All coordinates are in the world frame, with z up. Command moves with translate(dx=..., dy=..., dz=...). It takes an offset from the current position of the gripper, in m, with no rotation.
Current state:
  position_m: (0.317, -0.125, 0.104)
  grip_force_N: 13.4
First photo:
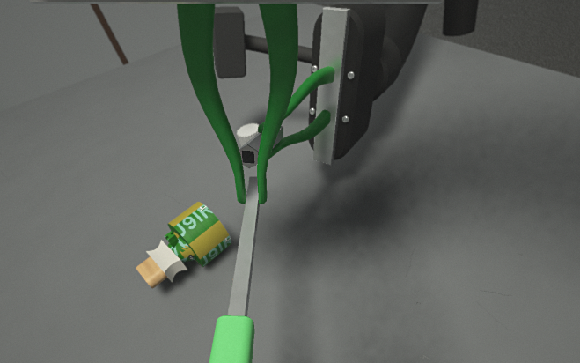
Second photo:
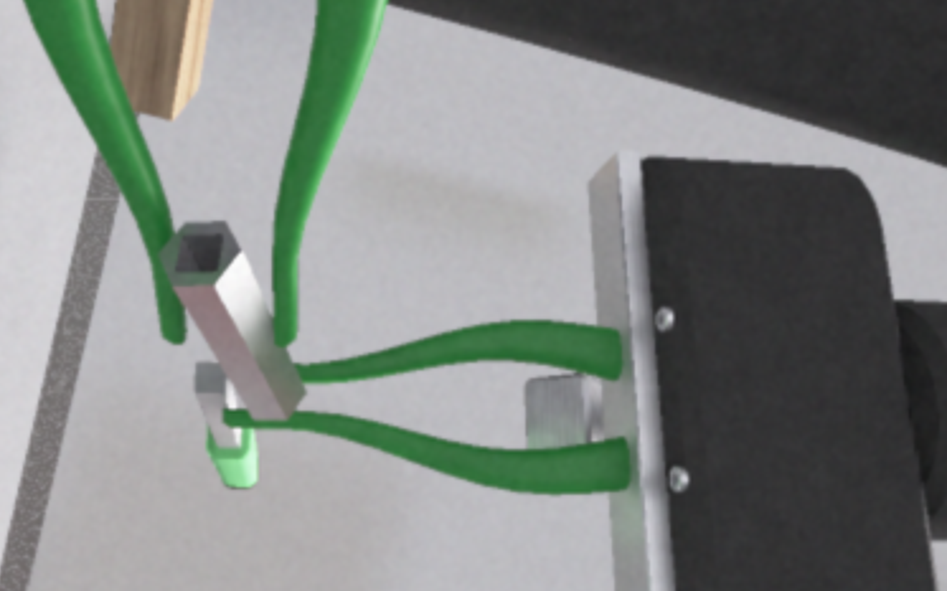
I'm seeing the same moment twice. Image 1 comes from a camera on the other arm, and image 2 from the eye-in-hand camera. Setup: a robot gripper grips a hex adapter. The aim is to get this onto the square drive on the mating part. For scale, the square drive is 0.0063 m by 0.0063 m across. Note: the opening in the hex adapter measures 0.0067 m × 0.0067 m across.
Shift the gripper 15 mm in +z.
translate(dx=0.000, dy=0.000, dz=0.015)
